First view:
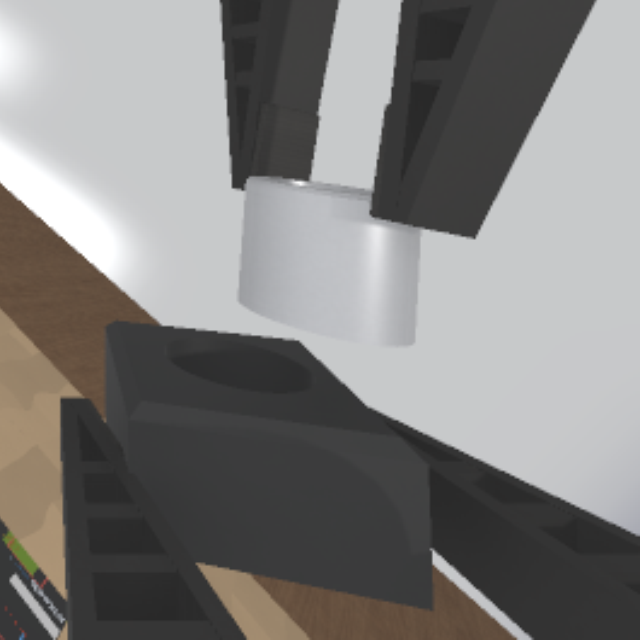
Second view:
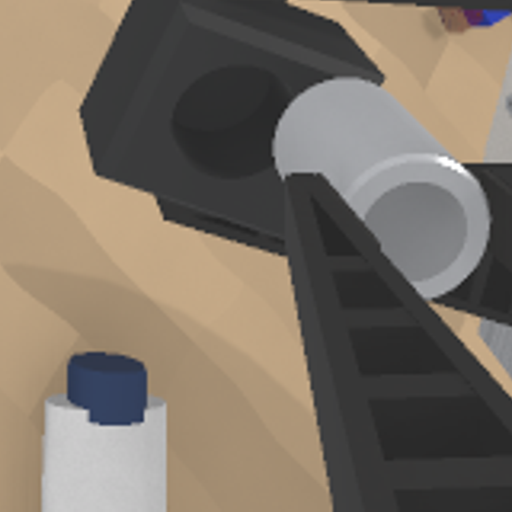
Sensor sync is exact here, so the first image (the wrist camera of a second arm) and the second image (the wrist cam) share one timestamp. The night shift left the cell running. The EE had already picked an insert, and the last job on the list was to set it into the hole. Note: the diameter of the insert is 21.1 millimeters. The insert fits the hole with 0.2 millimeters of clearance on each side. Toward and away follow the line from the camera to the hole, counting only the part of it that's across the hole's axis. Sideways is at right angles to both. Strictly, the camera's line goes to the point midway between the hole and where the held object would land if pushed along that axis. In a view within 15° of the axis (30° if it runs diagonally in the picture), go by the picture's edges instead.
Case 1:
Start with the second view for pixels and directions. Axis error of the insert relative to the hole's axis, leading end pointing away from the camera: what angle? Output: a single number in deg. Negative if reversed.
4

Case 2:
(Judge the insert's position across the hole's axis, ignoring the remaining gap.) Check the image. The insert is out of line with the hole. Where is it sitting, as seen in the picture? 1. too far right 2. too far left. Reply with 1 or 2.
1

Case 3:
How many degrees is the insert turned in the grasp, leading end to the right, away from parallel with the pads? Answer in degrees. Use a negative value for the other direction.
-1
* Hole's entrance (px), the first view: (235, 362)
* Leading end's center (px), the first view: (320, 317)
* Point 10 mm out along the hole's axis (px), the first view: (234, 300)
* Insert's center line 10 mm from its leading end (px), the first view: (324, 249)
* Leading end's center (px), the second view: (341, 143)
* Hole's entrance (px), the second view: (235, 122)
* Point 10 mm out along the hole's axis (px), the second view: (257, 165)
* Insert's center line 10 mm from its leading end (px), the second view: (376, 186)
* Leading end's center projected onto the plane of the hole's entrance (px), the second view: (310, 96)
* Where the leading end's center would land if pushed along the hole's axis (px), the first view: (322, 397)
